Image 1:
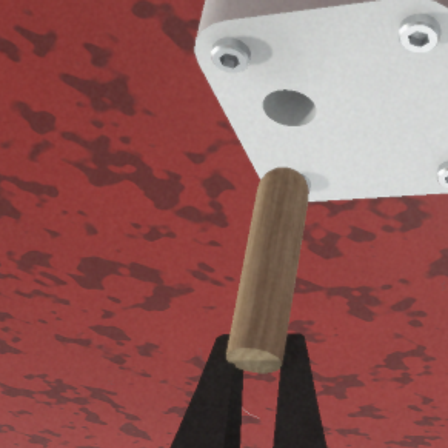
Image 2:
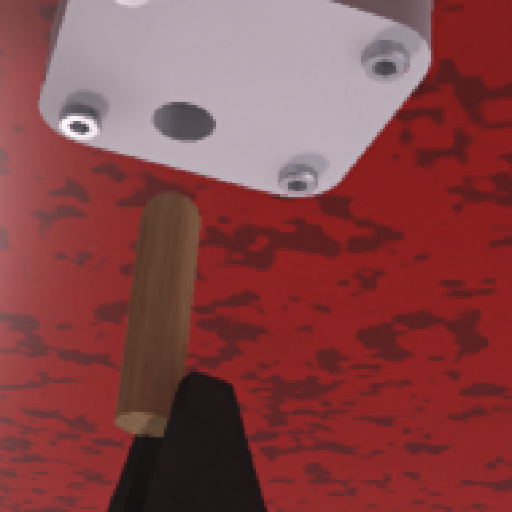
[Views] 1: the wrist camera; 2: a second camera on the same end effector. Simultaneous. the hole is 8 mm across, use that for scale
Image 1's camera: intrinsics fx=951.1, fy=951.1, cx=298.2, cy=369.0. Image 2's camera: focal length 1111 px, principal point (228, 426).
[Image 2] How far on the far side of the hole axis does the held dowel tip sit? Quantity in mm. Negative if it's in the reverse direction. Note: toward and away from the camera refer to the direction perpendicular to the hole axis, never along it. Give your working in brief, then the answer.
Image 2: tip at (173, 197), hole at (183, 122)
Image 1: tip at (286, 172), hole at (289, 108)
Let g be the gap along the axis, d the offset away from image 2's camera, and s the offset to the right in image 2
s ≈ -0.2 mm
In image 2 it looks 8.8 mm out along the axis: 0.81 g + 0.58 d = 8.8
In image 1 it looks 1.2 mm across the axis (right is positive): -0.8 d + 0.6 s = 1.2
Solving: g = 12.0 mm, d = -1.6 mm
Final answer: -1.6
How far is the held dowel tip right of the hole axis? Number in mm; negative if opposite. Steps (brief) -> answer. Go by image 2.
Tip at (173, 197), hole at (183, 122)
Gap along the axis ≈ 12.0 mm
Pushed straight in, it lands at (183, 114)
Its miss has a component of 1.5 px left
Scale that way ≈ 8.06 px/mm
Offset = 1.5 / 8.06 = 0.2 mm
Final answer: -0.2
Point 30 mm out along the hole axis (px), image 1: (257, 286)
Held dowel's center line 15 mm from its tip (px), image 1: (270, 264)
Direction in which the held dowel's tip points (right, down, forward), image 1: [0.14, -0.90, 0.41]
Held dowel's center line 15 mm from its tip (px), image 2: (160, 309)
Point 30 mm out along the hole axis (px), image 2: (158, 339)
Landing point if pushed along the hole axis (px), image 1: (298, 105)
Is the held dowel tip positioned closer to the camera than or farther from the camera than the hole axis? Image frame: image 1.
Closer
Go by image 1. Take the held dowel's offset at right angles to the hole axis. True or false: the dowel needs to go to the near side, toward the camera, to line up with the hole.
False
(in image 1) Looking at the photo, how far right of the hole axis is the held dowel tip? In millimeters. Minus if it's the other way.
1.2
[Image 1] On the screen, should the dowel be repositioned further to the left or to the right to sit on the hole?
It should be repositioned further to the left.
